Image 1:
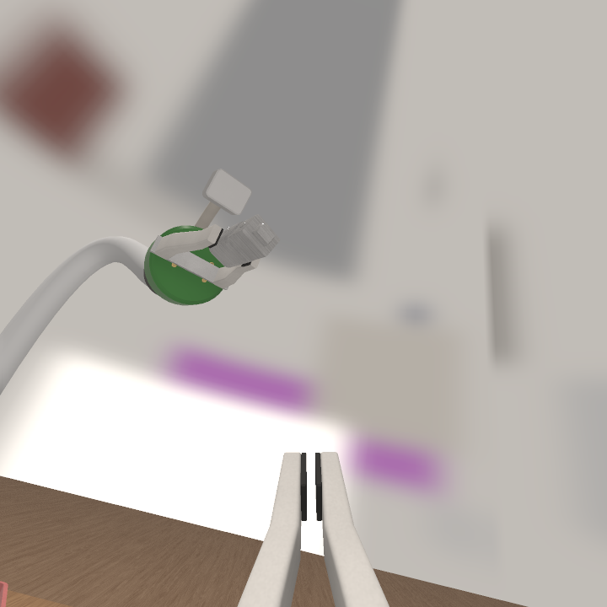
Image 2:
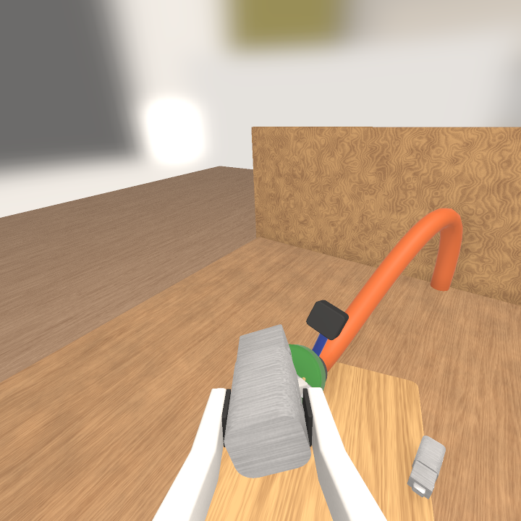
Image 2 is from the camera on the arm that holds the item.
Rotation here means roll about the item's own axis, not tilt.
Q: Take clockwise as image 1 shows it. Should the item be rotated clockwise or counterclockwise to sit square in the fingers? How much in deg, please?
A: Counterclockwise, 17°
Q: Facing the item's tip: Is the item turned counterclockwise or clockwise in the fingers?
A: Clockwise
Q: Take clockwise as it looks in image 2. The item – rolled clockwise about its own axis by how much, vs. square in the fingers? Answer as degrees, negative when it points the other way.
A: -17
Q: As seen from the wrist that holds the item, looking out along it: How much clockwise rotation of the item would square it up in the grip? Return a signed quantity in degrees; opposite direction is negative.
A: 17
